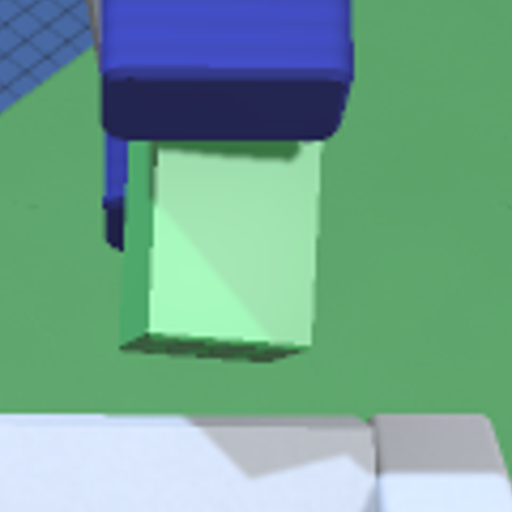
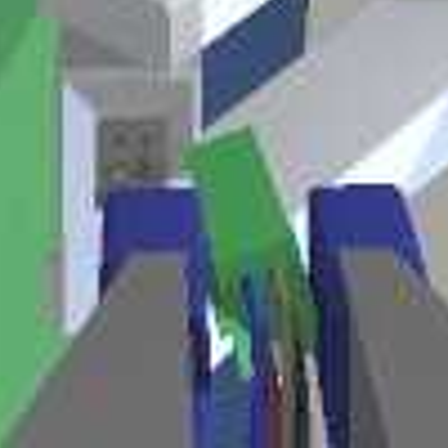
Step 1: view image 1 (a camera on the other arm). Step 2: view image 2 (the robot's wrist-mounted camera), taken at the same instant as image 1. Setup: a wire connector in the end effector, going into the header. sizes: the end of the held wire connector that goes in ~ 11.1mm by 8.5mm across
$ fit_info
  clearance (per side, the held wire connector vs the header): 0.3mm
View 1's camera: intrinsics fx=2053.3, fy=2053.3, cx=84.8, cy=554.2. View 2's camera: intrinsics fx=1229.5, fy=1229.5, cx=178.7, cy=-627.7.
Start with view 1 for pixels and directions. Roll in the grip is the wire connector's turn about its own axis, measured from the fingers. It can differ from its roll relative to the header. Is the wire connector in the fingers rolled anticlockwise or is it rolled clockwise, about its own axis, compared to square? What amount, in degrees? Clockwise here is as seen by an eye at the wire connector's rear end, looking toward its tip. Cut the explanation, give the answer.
anticlockwise, 14 deg

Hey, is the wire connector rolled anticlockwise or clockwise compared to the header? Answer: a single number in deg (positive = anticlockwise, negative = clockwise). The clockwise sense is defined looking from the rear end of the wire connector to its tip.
14

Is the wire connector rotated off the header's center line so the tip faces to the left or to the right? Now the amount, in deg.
left, 3 deg

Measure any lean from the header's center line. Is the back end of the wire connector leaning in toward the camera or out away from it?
toward

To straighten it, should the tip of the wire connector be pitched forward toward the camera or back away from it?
The tip should be pitched forward toward the camera.

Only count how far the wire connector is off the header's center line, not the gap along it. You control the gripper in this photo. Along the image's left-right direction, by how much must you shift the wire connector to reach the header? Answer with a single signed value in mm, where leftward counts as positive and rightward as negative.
+0.8 mm

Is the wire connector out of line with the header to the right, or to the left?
right

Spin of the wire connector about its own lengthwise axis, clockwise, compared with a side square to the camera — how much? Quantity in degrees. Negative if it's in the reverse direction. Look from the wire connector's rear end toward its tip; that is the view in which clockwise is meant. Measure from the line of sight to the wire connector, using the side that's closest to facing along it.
-15

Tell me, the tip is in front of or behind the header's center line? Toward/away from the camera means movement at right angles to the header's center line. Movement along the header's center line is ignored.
in front

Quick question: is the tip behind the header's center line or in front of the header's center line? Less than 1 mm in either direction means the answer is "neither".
in front

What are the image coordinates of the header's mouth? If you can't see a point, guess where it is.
[201, 440]

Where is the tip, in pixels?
[212, 351]

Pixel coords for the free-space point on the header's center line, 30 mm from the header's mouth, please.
[202, 50]

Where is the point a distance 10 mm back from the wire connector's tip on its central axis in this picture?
[220, 203]

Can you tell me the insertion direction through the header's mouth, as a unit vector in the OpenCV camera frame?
[-0.01, 0.98, -0.17]

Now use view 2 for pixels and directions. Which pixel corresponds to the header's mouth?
[131, 164]

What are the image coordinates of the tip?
[228, 179]

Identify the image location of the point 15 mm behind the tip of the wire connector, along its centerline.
[256, 267]

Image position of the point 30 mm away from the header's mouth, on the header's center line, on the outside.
[125, 370]

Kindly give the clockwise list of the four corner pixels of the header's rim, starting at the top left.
[93, 118], [168, 117], [168, 209], [94, 210]

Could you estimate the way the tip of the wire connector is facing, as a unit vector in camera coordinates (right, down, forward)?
[-0.17, 0.01, 0.99]

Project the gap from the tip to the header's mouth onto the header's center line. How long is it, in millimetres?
3.5 mm

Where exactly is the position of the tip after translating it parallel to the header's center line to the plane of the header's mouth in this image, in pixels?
[226, 159]

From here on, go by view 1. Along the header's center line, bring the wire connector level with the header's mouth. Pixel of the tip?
[212, 401]
